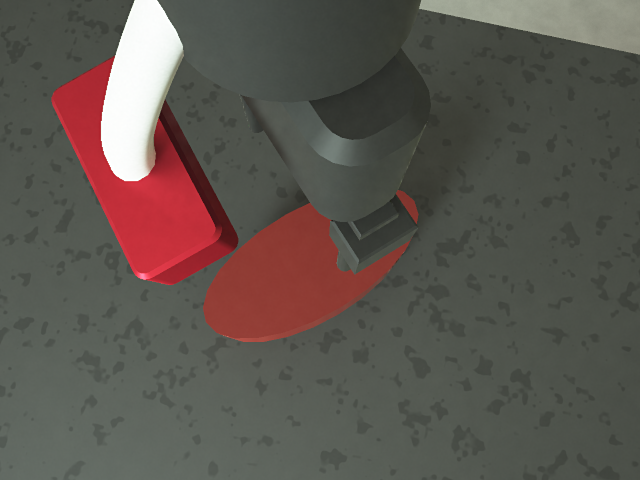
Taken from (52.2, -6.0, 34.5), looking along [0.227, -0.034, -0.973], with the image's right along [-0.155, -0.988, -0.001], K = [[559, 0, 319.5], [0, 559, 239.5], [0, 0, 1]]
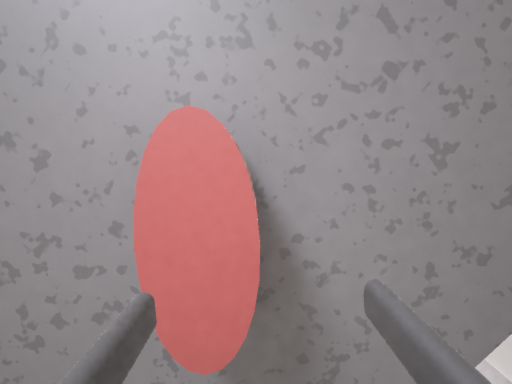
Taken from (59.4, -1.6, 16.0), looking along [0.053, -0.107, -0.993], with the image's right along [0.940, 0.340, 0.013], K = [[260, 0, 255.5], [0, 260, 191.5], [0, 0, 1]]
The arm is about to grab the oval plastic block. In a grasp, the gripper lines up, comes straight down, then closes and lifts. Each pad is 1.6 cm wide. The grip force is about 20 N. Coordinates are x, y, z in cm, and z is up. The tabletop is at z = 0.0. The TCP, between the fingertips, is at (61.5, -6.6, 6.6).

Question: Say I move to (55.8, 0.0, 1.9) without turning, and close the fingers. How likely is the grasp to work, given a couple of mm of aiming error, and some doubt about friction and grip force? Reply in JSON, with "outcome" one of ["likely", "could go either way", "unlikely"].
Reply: {"outcome": "unlikely"}

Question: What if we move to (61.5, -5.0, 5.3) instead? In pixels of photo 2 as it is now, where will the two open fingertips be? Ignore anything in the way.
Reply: (179, 258) and (365, 248)

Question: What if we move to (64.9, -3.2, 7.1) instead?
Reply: (269, 263) and (491, 251)
